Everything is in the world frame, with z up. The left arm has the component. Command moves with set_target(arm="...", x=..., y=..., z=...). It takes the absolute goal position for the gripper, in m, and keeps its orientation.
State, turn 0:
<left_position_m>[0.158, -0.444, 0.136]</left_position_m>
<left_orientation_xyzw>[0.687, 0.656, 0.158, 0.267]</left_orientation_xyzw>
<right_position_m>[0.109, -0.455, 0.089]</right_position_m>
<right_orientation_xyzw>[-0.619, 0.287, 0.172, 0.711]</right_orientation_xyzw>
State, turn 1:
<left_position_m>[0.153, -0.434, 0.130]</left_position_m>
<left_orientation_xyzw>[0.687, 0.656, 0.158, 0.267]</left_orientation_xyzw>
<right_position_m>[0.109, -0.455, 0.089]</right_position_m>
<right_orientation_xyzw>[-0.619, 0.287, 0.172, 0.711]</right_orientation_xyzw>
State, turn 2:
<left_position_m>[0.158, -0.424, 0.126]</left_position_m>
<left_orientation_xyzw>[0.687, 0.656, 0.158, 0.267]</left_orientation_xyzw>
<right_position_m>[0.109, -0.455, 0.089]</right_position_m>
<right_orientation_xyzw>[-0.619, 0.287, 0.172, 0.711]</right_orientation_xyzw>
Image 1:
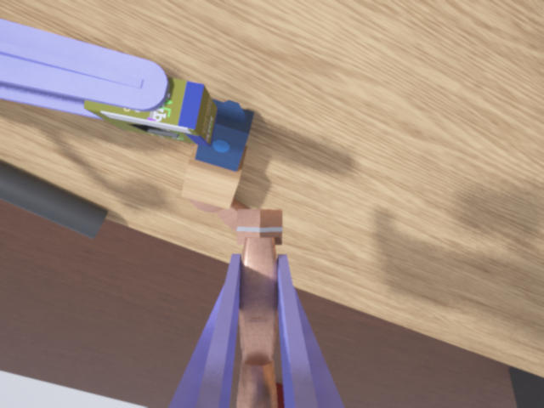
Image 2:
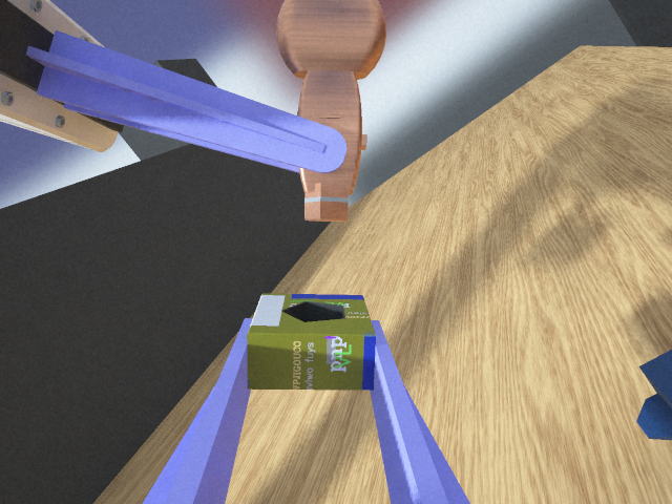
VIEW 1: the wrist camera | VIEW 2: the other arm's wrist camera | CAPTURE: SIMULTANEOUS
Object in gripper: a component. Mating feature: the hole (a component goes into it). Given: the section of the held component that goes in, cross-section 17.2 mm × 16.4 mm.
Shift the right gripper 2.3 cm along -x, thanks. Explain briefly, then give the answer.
Now at [0.109, -0.455, 0.089]
Move by [-0.023, 0.000, 0.000]
x: 0.109 - 0.023 = 0.086
y: -0.455 + 0.000 = -0.455
z: 0.089 + 0.000 = 0.089
Final answer: set_target(arm="right", x=0.086, y=-0.455, z=0.089)
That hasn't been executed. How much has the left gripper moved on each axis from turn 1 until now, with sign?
[0.005, 0.010, -0.004]
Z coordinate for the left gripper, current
0.126 m
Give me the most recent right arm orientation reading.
[-0.619, 0.287, 0.172, 0.711]
